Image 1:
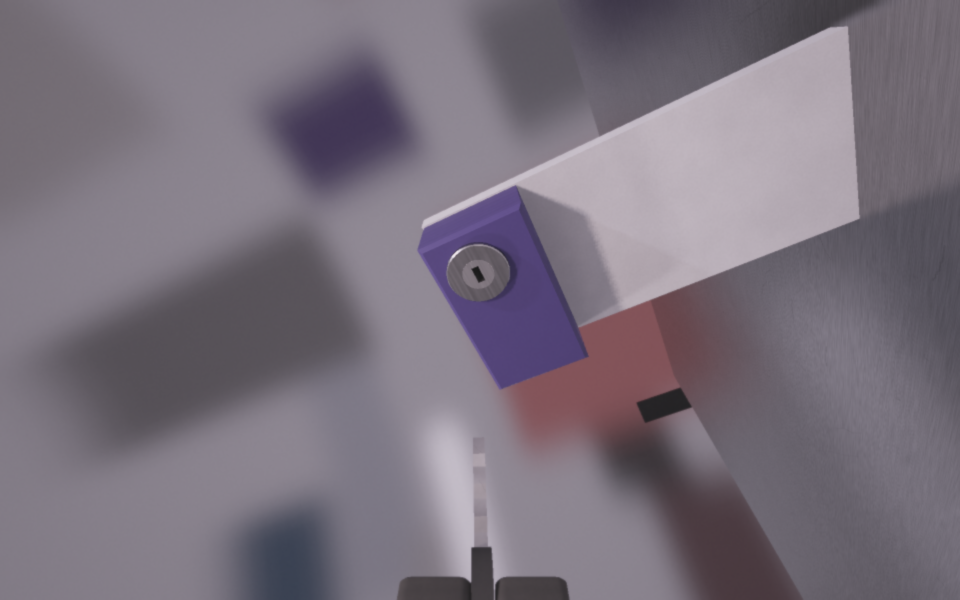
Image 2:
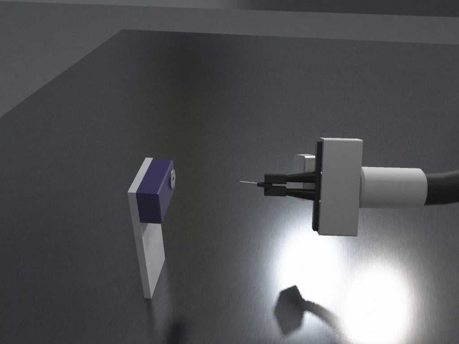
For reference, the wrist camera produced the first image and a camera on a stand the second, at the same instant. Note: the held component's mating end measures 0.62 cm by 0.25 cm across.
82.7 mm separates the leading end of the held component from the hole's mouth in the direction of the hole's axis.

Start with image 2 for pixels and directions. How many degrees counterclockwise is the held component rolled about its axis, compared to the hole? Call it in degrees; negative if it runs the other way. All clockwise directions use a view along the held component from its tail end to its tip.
-25

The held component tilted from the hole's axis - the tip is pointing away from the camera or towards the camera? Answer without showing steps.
Away

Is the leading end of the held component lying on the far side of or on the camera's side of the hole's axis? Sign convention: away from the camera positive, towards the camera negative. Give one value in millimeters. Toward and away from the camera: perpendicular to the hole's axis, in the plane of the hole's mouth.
0.0

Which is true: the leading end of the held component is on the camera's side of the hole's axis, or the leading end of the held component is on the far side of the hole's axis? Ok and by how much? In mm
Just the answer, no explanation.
0.0 mm

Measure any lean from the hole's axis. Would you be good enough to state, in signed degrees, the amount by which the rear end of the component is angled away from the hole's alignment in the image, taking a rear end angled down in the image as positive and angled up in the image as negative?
+3°

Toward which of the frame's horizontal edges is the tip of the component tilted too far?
Toward the top edge

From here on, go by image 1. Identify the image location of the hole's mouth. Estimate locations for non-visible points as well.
[478, 274]

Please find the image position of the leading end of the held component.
[478, 439]

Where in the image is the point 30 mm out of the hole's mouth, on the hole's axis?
[478, 315]

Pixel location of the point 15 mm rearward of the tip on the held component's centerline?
[480, 508]

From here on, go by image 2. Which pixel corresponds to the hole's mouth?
[173, 178]

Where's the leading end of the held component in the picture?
[239, 182]

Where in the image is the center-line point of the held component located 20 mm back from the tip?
[255, 183]

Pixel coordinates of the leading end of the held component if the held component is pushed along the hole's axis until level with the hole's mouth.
[173, 178]

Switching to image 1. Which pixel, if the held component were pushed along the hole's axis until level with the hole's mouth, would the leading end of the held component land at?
[478, 274]

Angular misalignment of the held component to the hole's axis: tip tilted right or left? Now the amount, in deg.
1° left
